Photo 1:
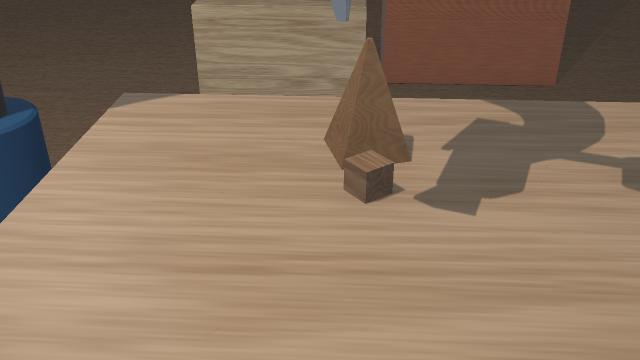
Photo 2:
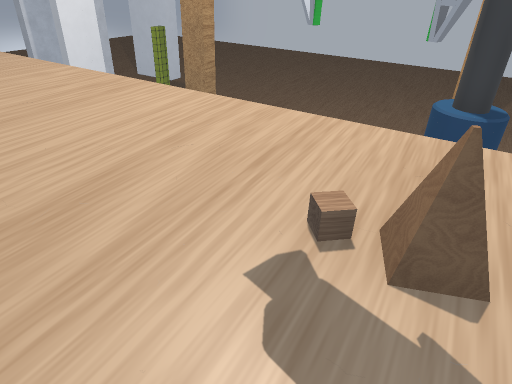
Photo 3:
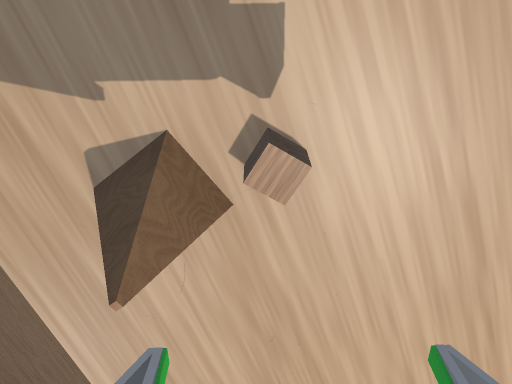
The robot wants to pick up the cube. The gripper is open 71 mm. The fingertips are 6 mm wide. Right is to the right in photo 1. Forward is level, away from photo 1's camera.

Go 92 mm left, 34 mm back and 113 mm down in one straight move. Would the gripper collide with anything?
No.
